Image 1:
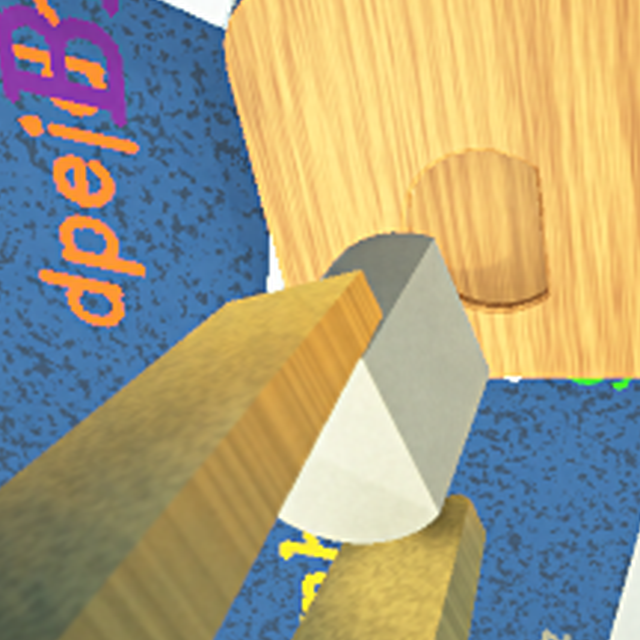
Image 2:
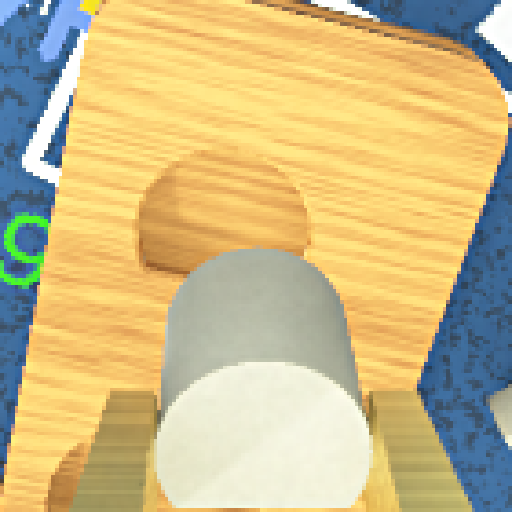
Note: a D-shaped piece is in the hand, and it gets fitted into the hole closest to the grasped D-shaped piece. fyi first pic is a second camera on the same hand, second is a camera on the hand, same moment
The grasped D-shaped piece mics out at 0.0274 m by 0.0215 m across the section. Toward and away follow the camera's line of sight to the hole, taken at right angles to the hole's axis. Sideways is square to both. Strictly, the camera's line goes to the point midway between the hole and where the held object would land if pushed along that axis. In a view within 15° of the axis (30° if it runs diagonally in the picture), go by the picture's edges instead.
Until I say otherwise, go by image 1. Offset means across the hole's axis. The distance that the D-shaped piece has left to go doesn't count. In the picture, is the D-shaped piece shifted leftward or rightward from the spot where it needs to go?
It's shifted leftward.
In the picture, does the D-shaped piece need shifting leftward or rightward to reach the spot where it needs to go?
It needs shifting rightward.
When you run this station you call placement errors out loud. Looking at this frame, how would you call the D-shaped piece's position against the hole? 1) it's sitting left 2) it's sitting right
1
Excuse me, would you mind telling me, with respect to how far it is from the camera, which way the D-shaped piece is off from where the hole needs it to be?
Too near the camera
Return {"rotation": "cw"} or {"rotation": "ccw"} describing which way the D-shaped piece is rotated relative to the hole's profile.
{"rotation": "ccw"}
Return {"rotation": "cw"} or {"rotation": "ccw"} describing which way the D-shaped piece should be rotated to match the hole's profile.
{"rotation": "cw"}
